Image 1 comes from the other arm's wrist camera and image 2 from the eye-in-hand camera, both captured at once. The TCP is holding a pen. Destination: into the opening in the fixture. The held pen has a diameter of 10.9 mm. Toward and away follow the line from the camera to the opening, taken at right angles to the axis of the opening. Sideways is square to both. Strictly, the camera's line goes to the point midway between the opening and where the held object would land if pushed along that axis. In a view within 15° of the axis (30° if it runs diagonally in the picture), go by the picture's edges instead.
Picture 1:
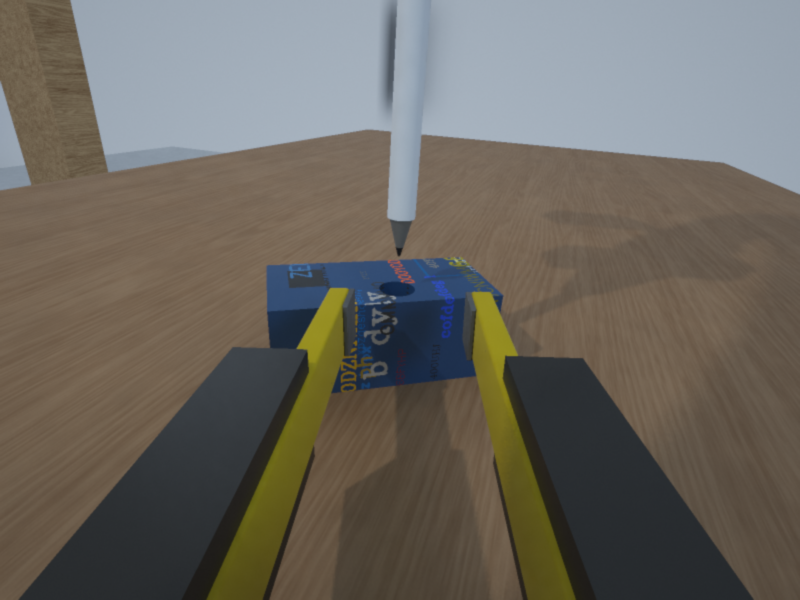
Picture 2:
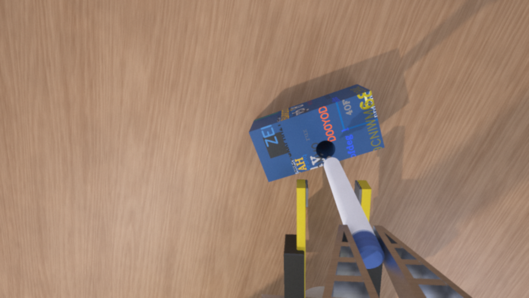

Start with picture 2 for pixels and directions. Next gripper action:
It's lined up and straight, so guide it straight in.
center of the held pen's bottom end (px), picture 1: [398, 256]
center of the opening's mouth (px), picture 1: [397, 288]
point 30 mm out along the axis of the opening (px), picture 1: [401, 219]
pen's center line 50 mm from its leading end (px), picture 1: [406, 125]
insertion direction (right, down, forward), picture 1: [-0.06, 0.90, 0.43]
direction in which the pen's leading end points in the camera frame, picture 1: [-0.06, 0.90, 0.43]
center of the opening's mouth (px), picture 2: [325, 149]
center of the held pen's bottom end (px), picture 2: [328, 156]
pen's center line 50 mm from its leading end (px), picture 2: [341, 188]
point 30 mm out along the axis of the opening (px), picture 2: [331, 164]
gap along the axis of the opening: 14.7 mm
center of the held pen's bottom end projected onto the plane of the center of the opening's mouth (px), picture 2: [325, 149]
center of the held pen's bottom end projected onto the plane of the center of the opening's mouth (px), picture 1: [396, 288]
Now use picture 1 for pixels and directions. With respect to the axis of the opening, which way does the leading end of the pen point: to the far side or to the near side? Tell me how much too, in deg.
0°
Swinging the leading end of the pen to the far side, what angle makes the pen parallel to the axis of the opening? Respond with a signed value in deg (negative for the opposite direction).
0
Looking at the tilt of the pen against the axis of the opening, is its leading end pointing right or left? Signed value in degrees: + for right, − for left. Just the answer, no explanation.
0
